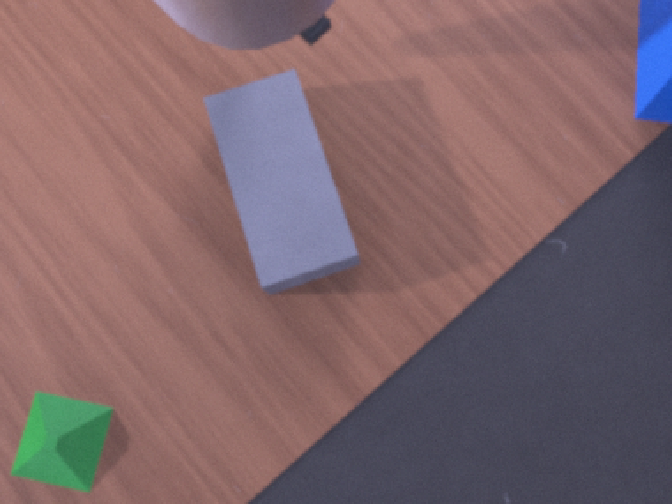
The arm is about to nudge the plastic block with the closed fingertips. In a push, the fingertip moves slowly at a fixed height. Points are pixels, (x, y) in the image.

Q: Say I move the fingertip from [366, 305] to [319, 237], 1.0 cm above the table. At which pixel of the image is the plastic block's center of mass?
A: [282, 181]

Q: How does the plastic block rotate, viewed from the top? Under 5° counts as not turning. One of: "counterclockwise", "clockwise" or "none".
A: none
